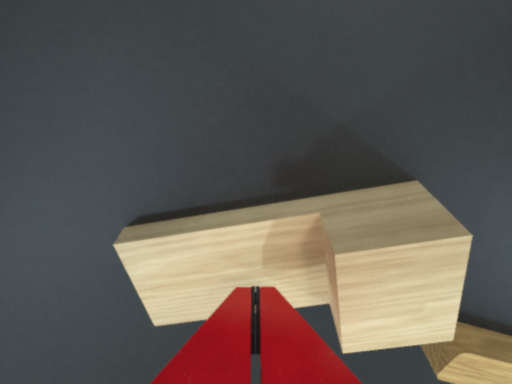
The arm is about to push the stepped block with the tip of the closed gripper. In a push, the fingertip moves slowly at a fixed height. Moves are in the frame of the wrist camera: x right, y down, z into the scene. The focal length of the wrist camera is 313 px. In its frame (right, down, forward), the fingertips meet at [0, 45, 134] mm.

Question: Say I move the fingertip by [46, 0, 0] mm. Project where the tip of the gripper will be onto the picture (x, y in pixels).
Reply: [363, 295]

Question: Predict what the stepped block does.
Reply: It slides along with almost no turn.

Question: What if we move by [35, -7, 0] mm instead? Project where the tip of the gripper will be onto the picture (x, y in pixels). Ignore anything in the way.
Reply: [336, 280]

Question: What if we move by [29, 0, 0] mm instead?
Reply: [323, 296]

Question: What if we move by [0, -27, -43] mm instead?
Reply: [255, 253]

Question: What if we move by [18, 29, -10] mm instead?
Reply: [299, 376]

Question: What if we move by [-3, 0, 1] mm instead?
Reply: [247, 295]
